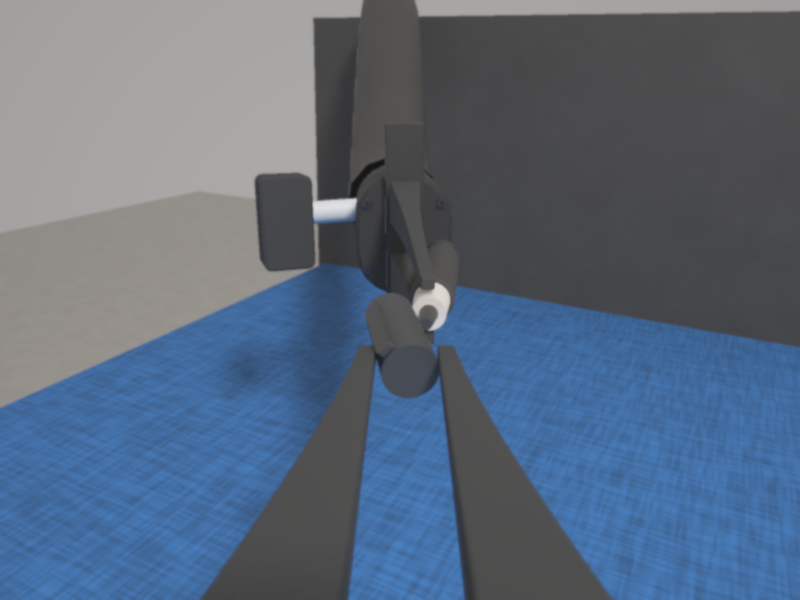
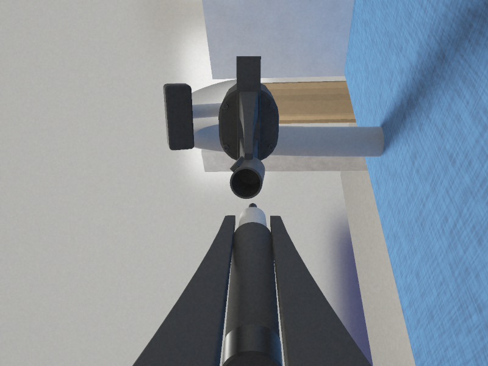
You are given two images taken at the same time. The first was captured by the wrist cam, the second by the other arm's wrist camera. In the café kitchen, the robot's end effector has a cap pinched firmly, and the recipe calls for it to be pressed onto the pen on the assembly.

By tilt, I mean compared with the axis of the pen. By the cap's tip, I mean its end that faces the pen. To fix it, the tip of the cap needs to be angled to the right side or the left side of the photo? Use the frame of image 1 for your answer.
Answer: It needs to be angled to the right side.

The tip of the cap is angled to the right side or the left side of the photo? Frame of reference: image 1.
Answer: It is angled to the left side.
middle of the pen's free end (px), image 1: (426, 324)
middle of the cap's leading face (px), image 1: (389, 315)
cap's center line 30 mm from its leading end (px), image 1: (405, 358)
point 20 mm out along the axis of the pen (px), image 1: (420, 348)
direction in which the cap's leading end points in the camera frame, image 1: [-0.16, -0.35, 0.92]
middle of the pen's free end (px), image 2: (252, 206)
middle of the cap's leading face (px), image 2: (245, 183)
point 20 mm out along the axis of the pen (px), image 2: (252, 187)
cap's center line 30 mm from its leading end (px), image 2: (250, 172)
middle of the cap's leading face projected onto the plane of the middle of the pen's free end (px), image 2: (245, 185)
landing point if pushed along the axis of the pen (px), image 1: (390, 313)
